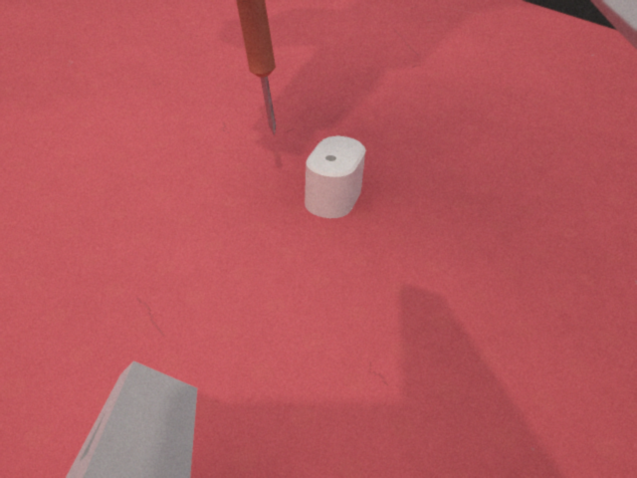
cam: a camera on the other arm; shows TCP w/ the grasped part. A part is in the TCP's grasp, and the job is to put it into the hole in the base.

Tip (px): [274, 135]
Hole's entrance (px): [330, 158]
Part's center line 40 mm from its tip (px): [251, 4]
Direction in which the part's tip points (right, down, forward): [0.11, 0.79, 0.60]
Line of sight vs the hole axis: 59°
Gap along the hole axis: 5 mm
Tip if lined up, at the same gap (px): [331, 143]
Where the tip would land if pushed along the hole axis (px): [274, 149]
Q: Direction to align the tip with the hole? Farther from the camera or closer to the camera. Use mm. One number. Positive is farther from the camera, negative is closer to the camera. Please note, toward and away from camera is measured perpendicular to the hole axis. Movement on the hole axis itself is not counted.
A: -4
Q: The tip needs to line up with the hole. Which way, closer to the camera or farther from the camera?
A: Closer
